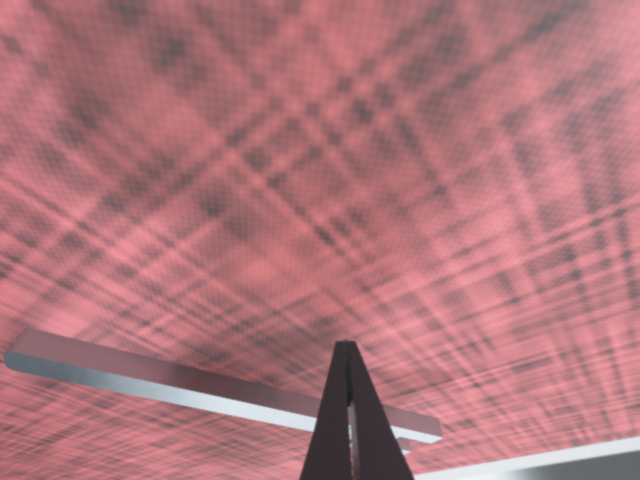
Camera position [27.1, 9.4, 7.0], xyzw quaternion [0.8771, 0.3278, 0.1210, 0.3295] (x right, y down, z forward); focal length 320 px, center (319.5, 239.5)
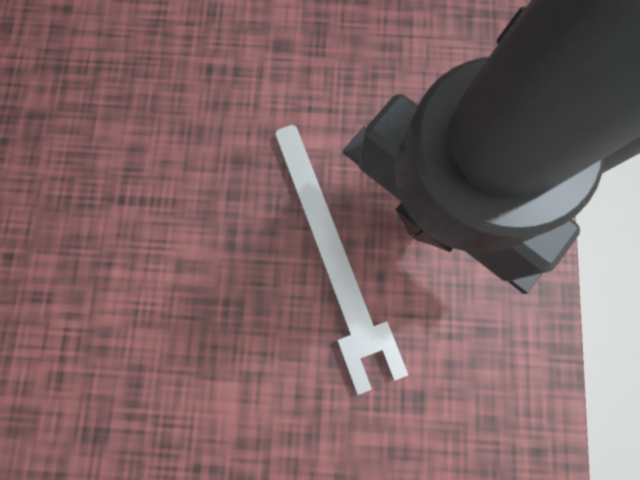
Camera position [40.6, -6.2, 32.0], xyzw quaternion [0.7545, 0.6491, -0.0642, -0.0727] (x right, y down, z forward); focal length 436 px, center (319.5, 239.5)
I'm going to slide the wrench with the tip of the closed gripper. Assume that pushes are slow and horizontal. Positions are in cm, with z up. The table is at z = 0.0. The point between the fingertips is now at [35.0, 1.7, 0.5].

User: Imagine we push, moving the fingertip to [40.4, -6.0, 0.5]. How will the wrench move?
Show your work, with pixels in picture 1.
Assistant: The push goes from [345, 347] to [318, 435].
In picture 1, it goes mostly down.
The center of mass is at [275, 406].
The push's line passes right of the center of mass.
Pushing down, right of the center of mass, turns it clockwise.
Answer: It slides, and turns clockwise by about 20° (seen from above).

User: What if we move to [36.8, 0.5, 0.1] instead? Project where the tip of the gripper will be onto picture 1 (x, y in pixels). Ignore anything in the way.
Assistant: [354, 362]

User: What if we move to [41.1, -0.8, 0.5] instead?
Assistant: [399, 410]
